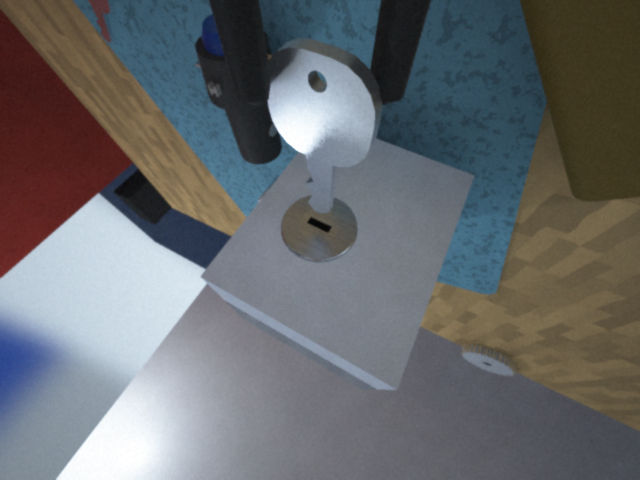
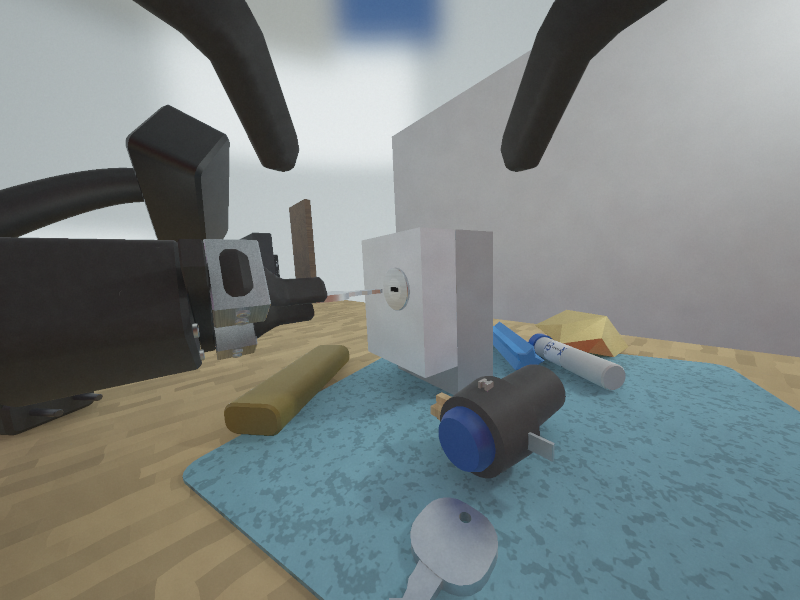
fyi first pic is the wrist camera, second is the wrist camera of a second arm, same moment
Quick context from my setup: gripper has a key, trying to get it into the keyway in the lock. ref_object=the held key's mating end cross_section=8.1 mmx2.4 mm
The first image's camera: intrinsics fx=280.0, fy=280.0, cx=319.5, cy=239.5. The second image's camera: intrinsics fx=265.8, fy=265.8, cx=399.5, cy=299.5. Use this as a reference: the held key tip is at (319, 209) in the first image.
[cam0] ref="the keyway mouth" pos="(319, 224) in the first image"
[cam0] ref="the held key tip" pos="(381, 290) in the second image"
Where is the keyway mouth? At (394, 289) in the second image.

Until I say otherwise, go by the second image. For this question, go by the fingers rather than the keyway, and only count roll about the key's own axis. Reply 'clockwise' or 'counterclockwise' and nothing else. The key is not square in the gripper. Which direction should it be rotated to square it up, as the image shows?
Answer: counterclockwise
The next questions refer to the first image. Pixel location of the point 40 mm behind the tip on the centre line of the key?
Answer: (321, 94)
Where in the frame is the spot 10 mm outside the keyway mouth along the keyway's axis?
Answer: (319, 208)
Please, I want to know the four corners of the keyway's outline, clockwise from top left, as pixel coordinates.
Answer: (310, 216), (332, 226), (328, 233), (306, 223)
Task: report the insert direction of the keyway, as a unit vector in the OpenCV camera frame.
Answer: [-0.01, 0.47, 0.88]
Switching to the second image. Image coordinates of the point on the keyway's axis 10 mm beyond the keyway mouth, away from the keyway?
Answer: (381, 290)
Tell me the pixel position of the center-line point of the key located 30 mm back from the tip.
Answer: (334, 295)
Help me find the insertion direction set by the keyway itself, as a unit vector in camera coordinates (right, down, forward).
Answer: [0.81, -0.11, 0.58]
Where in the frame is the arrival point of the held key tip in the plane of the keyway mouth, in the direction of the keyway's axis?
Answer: (394, 289)
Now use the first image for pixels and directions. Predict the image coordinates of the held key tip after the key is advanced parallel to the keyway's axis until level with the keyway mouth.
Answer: (319, 224)
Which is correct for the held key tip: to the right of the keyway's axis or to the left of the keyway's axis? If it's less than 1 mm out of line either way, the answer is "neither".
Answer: neither
